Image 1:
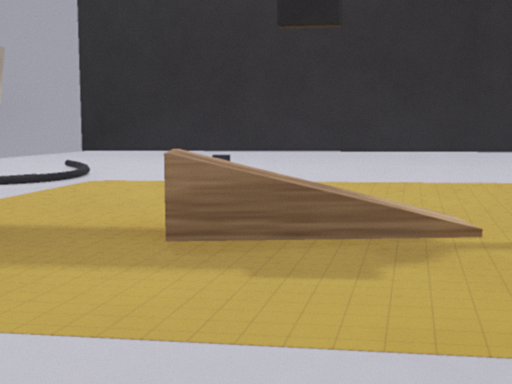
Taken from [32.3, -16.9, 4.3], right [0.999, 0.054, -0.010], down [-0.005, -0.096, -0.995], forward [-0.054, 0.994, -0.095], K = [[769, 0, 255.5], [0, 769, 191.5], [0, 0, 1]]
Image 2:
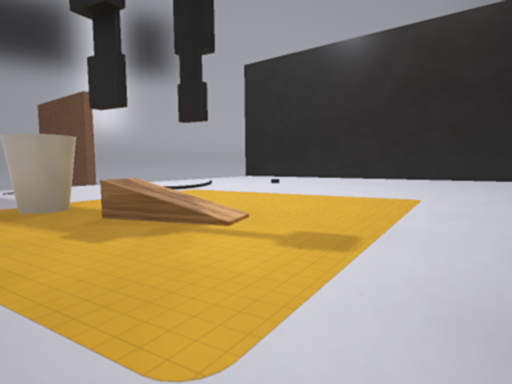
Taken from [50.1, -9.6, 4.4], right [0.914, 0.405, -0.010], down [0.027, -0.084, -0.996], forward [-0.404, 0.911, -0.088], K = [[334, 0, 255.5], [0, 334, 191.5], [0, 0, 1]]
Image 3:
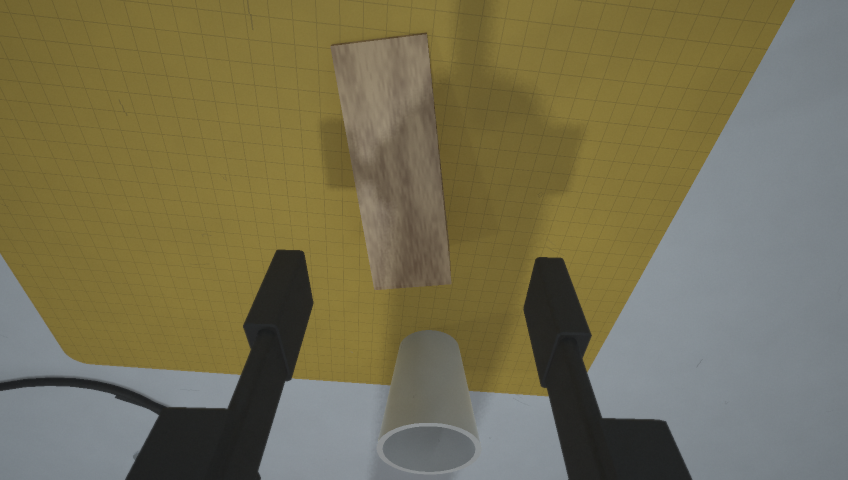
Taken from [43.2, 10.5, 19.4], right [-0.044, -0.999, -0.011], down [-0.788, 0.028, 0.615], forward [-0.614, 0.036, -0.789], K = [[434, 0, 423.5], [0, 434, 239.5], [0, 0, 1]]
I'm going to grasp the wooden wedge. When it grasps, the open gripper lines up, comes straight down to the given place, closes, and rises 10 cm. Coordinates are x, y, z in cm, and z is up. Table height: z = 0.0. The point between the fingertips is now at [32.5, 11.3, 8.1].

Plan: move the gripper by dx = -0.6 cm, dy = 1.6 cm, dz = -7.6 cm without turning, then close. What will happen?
It's held firmly, and lifts cleanly.
